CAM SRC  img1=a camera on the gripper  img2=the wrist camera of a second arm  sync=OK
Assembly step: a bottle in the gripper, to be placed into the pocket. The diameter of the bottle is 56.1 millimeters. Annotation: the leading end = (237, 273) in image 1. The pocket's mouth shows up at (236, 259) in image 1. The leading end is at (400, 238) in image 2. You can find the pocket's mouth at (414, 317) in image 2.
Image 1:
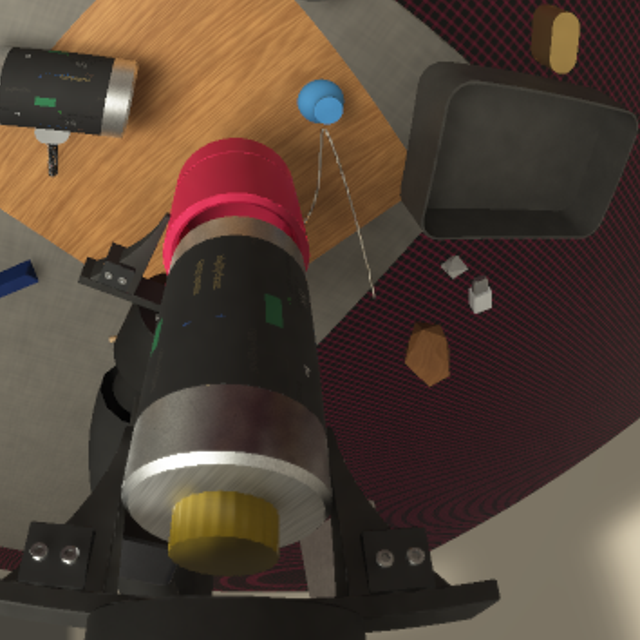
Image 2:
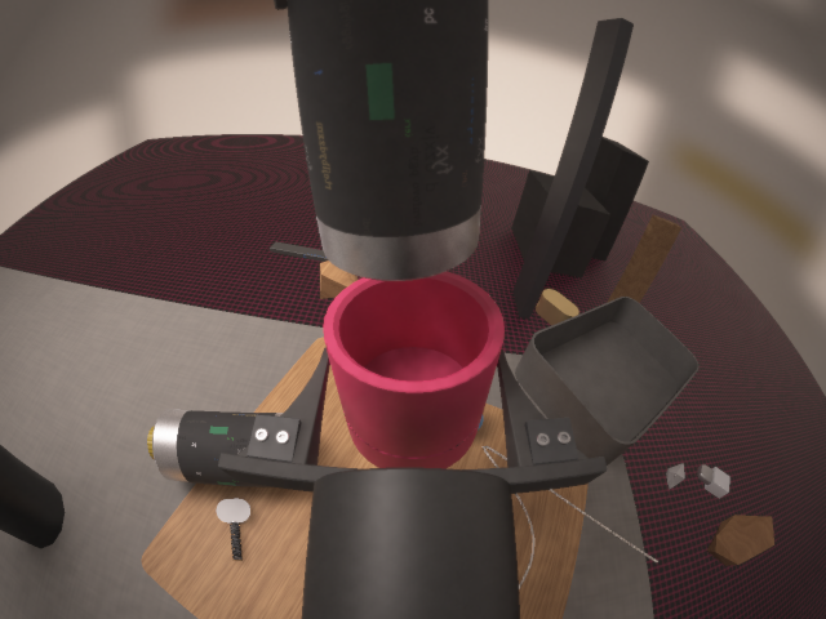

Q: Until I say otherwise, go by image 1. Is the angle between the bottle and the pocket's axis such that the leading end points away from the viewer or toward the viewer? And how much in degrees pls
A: away, 1 degree
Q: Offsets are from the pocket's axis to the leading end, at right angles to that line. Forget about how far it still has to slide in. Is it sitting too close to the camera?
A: Yes
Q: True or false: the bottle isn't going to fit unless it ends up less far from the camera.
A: False
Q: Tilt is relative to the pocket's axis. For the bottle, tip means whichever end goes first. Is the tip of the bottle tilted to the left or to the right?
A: The tip is tilted to the right.
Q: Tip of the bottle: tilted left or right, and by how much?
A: Right by 2°
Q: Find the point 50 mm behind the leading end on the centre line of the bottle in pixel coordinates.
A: (234, 358)
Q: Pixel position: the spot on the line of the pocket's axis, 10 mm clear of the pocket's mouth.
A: (236, 271)
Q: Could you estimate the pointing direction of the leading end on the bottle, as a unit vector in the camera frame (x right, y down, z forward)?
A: [0.07, -0.70, 0.71]
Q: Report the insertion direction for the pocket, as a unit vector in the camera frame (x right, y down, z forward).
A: [0.03, -0.71, 0.70]
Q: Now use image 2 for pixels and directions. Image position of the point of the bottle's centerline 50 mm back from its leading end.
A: (392, 99)
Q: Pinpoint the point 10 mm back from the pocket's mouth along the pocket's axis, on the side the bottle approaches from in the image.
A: (414, 297)
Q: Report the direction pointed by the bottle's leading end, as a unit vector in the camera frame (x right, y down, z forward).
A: [0.03, 0.75, 0.66]
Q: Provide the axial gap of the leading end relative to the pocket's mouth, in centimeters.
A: 2.8 cm
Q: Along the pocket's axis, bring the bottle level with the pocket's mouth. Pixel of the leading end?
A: (401, 299)
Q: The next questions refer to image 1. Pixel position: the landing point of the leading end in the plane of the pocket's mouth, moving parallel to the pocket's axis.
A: (237, 237)
